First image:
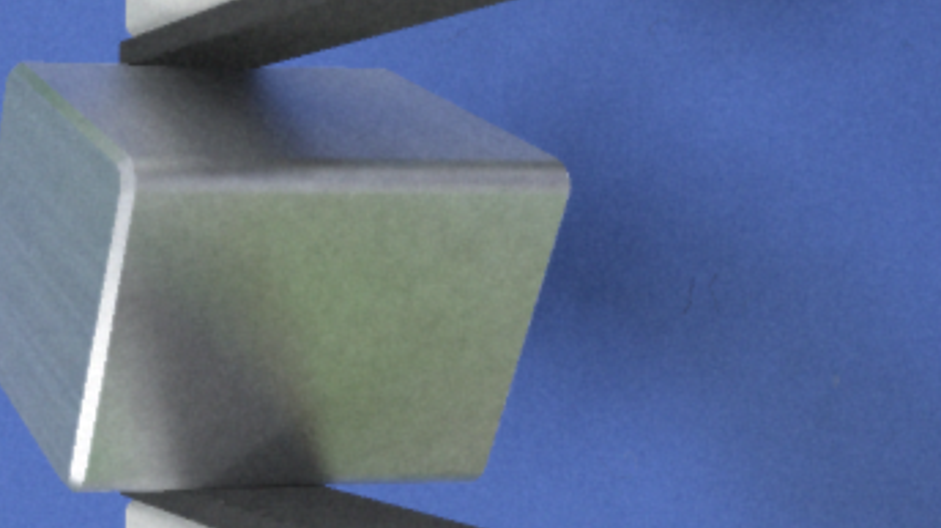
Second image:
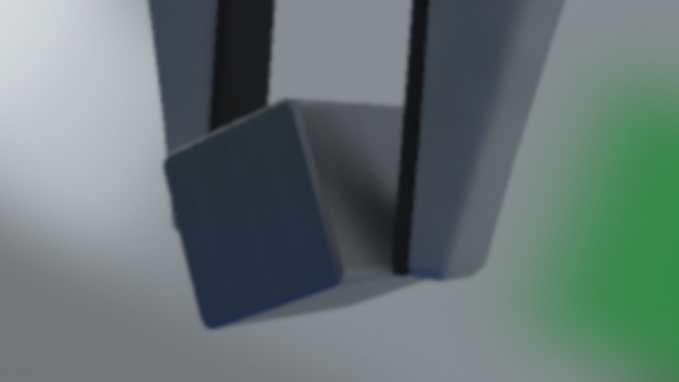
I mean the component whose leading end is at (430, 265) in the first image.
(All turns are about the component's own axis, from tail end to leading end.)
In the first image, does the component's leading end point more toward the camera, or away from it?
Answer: away
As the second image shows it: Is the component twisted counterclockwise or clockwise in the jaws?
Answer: counterclockwise
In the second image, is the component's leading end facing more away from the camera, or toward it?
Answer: toward
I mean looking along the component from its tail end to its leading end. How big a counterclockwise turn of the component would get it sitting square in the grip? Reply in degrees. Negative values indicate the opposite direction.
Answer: 24
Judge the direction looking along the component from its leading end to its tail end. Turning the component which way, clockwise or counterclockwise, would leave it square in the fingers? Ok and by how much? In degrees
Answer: clockwise, 24 deg
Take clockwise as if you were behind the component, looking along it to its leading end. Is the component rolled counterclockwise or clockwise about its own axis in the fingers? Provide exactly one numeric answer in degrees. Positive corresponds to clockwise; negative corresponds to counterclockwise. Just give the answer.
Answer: 24
